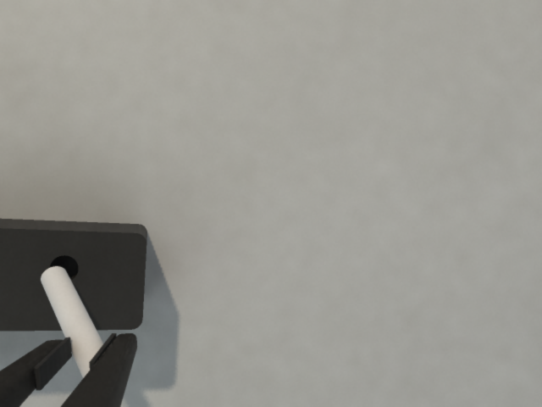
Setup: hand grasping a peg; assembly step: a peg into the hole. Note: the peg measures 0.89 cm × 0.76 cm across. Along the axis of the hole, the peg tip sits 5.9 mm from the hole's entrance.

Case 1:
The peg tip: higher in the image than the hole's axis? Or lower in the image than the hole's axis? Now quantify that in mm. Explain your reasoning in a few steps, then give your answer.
Tip at (53, 276), hole at (64, 268)
Gap along the axis ≈ 5.9 mm
Pushed straight in, it lands at (57, 272)
Its miss has a component of 3.4 px toward the bottom of the picture
Scale that way ≈ 3.08 px/mm
Offset = 3.4 / 3.08 = 1.1 mm
Answer: lower, 1.1 mm

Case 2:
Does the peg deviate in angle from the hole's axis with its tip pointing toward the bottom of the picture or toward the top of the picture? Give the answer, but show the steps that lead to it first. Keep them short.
Tip at (53, 276)
30 mm back along its center line: (82, 336)
If it were straight, that would be at (30, 299)
The difference has a component of 46.0 px toward the bottom of the picture
At about 3.82 px/mm, that's 46.0 / 3.82 = 12.0 mm
Its back end leans asin(12.0 / 30) = 24° that way, so its tip points toward the top of the picture
Answer: up

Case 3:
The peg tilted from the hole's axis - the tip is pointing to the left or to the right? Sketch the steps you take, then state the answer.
Tip at (53, 276)
30 mm back along its center line: (82, 336)
If it were straight, that would be at (30, 299)
The difference has a component of 47.4 px to the right
At about 4.17 px/mm, that's 47.4 / 4.17 = 11.4 mm
Its back end leans asin(11.4 / 30) = 22° that way, so its tip points to the left
Answer: left

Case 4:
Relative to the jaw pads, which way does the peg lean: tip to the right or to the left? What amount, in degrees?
left, 28 degrees

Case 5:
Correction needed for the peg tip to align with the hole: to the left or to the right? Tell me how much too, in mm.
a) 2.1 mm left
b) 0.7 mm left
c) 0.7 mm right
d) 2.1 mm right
d

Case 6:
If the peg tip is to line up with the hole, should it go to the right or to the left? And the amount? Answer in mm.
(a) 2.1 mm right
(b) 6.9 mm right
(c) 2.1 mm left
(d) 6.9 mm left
a
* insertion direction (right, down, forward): [-0.24, -0.05, 0.97]
